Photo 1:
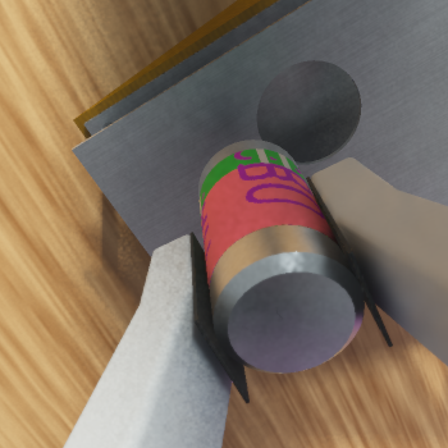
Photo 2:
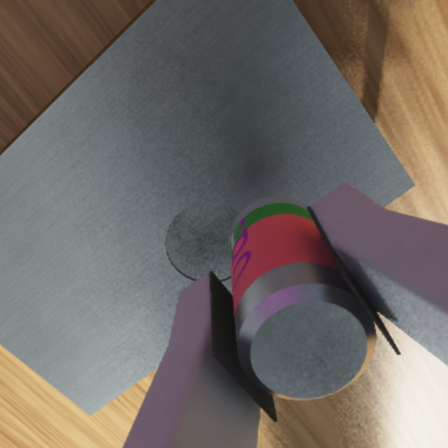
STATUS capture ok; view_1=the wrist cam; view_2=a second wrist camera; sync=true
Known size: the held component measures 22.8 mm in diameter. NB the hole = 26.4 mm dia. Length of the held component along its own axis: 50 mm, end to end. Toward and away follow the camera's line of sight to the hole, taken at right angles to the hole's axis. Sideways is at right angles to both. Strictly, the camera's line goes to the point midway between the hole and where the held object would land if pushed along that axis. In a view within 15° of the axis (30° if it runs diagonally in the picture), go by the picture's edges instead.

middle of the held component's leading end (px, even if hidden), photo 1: (248, 185)
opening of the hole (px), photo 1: (308, 114)
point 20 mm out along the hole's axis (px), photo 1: (328, 140)
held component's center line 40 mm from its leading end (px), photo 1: (279, 287)
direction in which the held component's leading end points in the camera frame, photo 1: [-0.04, -0.52, 0.85]
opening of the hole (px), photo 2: (209, 244)
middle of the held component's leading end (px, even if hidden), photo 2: (274, 237)
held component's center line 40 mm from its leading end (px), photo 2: (299, 321)
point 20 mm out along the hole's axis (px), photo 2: (210, 275)
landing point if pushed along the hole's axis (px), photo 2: (264, 206)
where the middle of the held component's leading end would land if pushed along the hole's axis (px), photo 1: (238, 151)
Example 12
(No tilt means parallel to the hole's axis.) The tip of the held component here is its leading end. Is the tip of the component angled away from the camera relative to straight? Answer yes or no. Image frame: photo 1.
no
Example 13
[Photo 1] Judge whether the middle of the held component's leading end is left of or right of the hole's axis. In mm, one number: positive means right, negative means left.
-19.8
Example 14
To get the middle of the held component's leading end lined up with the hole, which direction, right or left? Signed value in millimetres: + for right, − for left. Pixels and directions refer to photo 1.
19.8
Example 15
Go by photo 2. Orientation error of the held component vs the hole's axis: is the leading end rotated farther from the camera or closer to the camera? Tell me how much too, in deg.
farther, 2°
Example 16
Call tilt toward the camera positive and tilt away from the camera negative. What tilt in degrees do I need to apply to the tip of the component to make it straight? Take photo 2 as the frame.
+2°
